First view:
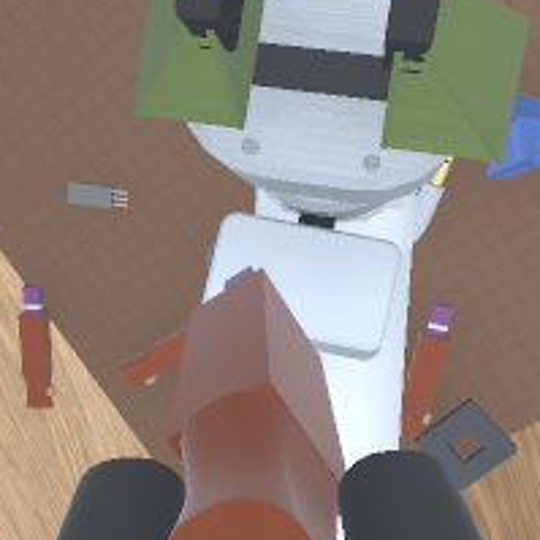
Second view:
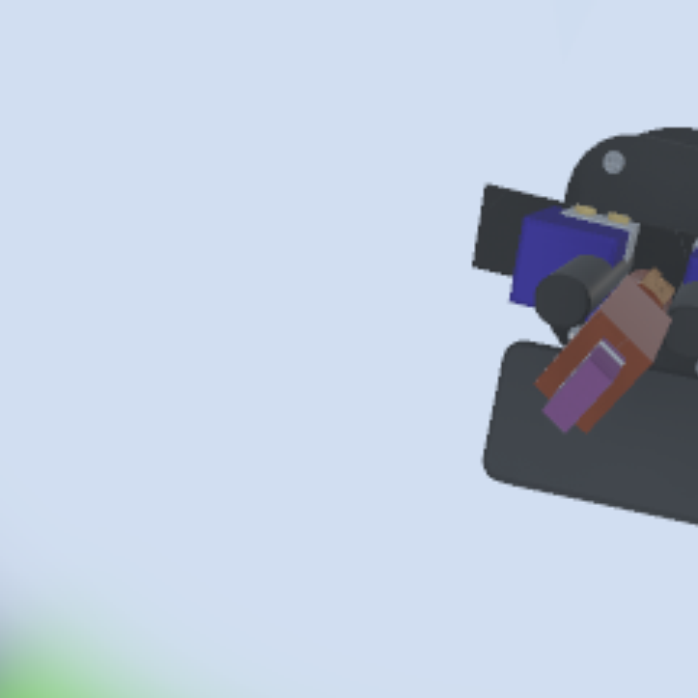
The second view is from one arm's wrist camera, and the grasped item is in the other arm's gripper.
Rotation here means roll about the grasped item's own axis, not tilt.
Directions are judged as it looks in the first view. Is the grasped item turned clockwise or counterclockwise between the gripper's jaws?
Counterclockwise

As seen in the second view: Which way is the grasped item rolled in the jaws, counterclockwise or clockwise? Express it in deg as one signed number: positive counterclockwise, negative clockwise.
-30

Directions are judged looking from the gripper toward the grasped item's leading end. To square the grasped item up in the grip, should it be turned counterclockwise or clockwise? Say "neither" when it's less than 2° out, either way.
Clockwise

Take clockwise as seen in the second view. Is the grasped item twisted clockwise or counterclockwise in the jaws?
Clockwise
